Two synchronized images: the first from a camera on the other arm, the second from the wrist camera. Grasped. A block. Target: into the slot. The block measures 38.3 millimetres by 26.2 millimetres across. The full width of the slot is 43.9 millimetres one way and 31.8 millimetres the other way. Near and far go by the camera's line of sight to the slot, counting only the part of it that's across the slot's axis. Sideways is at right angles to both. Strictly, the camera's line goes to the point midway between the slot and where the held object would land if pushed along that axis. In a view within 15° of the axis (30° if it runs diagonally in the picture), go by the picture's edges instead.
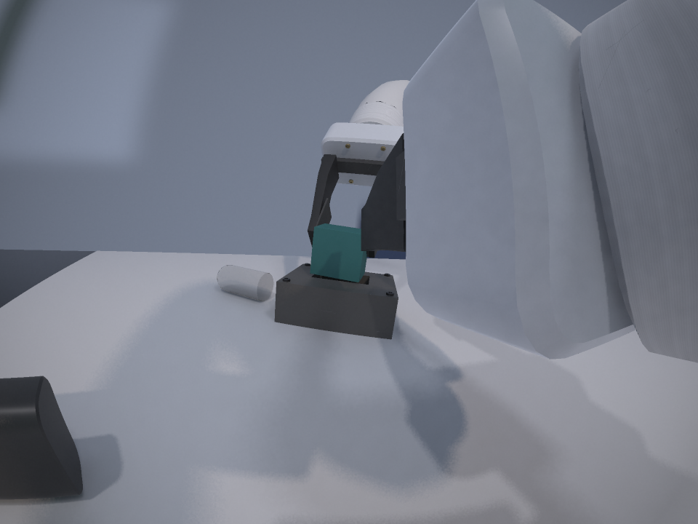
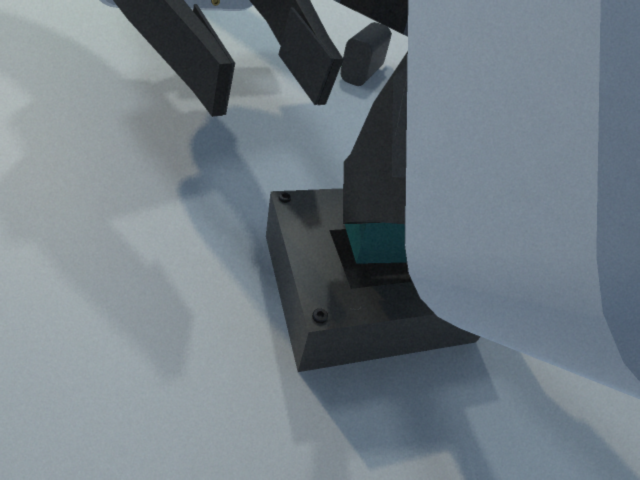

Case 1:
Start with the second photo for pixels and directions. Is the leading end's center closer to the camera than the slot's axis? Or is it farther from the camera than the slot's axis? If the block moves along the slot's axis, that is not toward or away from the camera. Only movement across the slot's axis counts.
farther

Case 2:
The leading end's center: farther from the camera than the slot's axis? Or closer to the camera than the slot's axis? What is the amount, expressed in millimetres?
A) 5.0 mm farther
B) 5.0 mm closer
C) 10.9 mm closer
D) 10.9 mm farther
A

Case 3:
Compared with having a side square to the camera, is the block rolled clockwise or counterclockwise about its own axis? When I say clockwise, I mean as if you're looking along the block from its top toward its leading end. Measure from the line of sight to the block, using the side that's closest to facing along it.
counterclockwise

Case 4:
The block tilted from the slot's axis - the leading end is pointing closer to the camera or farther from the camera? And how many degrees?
closer, 3 degrees

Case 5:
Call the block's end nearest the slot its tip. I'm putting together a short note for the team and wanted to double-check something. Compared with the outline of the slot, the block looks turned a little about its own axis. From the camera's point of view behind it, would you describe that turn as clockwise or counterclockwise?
Clockwise

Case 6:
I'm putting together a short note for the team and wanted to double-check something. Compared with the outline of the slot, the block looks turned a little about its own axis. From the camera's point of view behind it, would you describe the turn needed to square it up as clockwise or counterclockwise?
Counterclockwise

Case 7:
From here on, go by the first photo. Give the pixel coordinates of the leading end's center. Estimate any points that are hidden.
(338, 273)

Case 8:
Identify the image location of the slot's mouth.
(342, 276)

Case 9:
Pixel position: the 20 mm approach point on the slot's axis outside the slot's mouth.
(344, 252)

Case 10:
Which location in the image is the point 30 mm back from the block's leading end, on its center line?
(342, 236)

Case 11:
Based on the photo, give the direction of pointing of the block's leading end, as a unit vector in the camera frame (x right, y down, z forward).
[-0.12, 0.96, 0.25]

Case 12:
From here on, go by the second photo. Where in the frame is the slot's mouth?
(388, 253)

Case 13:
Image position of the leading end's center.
(393, 241)

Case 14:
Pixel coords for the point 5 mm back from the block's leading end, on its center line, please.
(395, 232)

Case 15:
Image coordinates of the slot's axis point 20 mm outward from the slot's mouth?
(402, 219)

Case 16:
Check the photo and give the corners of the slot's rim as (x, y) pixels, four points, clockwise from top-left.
(329, 230), (419, 223), (449, 277), (350, 288)

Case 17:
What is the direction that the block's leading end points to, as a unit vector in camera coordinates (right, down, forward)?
[-0.12, 0.74, 0.66]

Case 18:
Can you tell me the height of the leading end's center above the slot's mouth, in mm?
3.0 mm

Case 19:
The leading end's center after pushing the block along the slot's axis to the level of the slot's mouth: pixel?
(391, 245)

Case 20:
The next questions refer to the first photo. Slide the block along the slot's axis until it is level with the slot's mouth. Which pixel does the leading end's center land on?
(337, 277)

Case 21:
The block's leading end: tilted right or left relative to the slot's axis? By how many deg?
left, 1 degree
